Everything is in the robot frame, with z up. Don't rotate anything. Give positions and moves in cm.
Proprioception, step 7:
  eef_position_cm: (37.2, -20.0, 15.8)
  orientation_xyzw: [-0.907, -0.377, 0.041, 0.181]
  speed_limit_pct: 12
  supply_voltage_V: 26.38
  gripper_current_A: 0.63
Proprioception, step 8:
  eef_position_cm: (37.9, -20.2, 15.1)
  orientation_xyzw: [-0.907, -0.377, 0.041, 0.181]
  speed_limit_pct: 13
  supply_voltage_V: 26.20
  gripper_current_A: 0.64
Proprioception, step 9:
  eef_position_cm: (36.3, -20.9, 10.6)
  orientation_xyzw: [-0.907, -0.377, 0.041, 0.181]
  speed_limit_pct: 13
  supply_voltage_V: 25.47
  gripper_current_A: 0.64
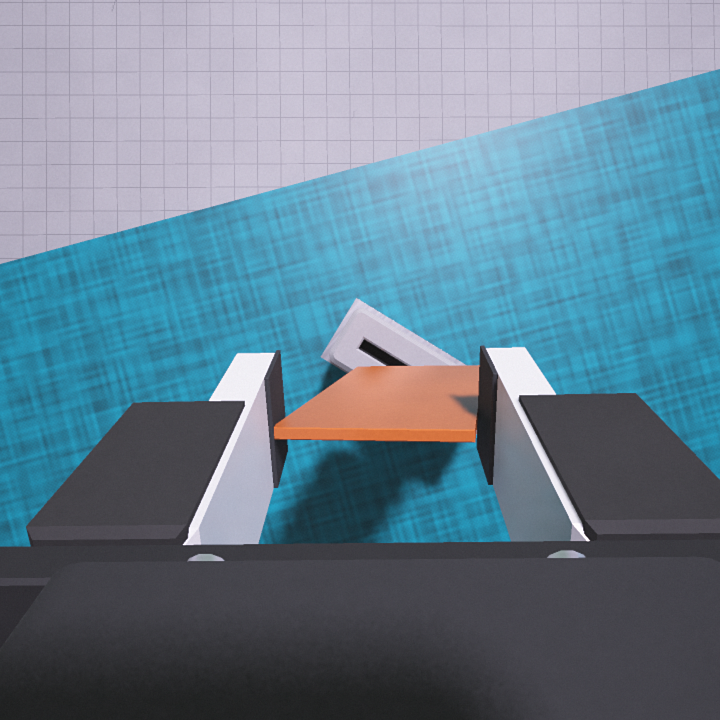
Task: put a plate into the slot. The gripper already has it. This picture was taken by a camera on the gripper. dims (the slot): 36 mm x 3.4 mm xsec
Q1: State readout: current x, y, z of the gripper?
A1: (36.3, -20.9, 10.6)
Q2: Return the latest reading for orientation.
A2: [-0.907, -0.377, 0.041, 0.181]
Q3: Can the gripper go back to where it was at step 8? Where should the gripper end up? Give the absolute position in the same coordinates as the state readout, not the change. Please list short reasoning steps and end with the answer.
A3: Now at (36.3, -20.9, 10.6)
Move by (1.6, 0.7, 4.5)
x: 36.3 + 1.6 = 37.9
y: -20.9 + 0.7 = -20.2
z: 10.6 + 4.5 = 15.1
Answer: (37.9, -20.2, 15.1)
